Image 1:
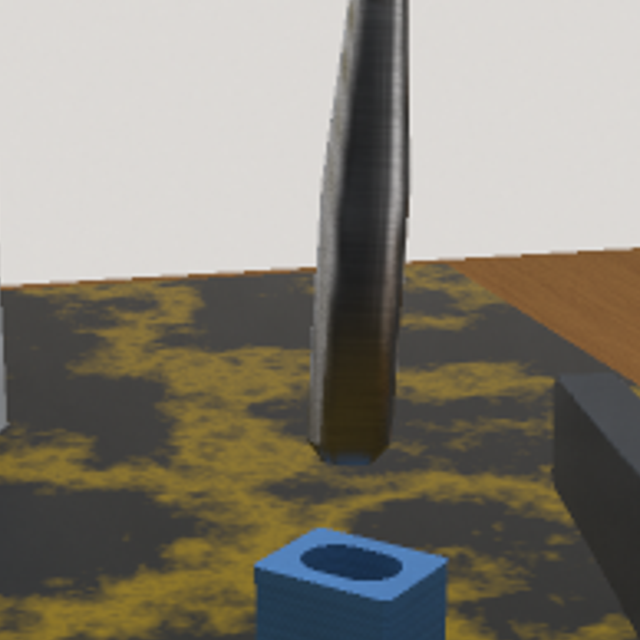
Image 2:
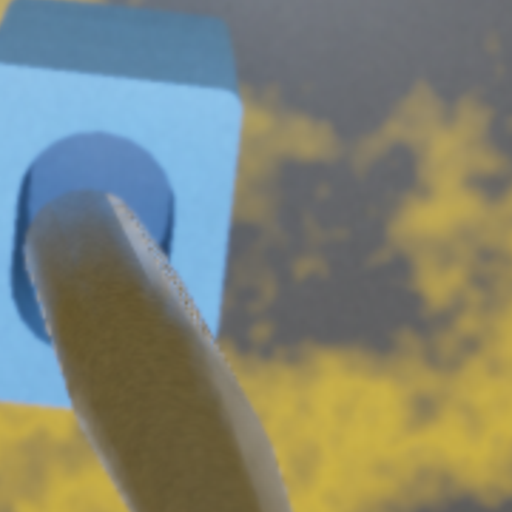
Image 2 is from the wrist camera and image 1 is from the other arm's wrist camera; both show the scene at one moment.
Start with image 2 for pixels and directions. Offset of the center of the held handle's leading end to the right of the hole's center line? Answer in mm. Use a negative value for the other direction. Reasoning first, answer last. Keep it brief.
Leading end at (103, 270), hole at (92, 245)
Gap along the axis ≈ 19.3 mm
Pushed straight in, it lands at (108, 226)
Its miss has a component of 16.9 px to the right
Scale that way ≈ 11.49 px/mm
Offset = 16.9 / 11.49 = 1.5 mm
Final answer: 1.5
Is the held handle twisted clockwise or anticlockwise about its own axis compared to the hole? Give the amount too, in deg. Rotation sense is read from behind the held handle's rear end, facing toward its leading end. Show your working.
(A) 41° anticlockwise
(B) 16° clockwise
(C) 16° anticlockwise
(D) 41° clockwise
Across its leading end, its midline runs from (74, 291) to (132, 249)
Matched to the hole, that would run from (68, 267) to (139, 273)
So it's rolled about 41° anticlockwise
Final answer: A
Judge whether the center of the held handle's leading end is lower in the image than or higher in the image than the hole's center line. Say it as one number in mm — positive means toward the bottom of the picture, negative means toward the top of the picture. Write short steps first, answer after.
Leading end at (103, 270), hole at (92, 245)
Gap along the axis ≈ 19.3 mm
Pushed straight in, it lands at (108, 226)
Its miss has a component of 19.2 px toward the top of the picture
Scale that way ≈ 11.37 px/mm
Offset = 19.2 / 11.37 = 1.7 mm
Final answer: -1.7
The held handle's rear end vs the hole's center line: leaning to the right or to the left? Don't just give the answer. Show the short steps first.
Leading end at (103, 270)
50 mm back along its center line: (174, 430)
If it were straight, that would be at (85, 424)
The difference has a component of 88.2 px to the right
At about 15.5 px/mm, that's 88.2 / 15.5 = 5.7 mm
Its rear end leans asin(5.7 / 50) = 7° that way, so its leading end points to the left
Final answer: right
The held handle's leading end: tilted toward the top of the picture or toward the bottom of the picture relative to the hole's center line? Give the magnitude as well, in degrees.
up, 1°
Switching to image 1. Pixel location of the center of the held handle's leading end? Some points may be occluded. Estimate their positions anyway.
(347, 461)
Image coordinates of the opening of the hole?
(351, 562)
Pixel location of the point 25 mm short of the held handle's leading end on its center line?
(356, 326)
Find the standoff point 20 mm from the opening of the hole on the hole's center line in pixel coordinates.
(352, 461)
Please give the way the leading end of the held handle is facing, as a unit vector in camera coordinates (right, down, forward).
[-0.05, 0.97, 0.23]
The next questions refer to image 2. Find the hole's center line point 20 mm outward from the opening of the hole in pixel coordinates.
(85, 292)
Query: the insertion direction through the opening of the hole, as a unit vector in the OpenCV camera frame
[-0.05, -0.31, 0.95]
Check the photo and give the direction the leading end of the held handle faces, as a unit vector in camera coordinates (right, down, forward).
[-0.16, -0.32, 0.93]
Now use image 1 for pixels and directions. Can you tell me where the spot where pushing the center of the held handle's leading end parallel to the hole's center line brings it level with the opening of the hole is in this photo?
(346, 558)
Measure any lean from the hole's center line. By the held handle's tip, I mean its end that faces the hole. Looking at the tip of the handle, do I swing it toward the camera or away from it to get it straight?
Away
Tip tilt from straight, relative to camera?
6° toward the camera.
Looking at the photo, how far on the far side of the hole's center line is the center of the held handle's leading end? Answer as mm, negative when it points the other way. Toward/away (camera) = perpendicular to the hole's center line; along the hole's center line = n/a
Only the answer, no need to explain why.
2.0
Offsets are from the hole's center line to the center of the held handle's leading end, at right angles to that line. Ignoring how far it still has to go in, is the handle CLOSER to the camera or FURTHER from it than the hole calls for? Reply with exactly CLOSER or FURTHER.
FURTHER
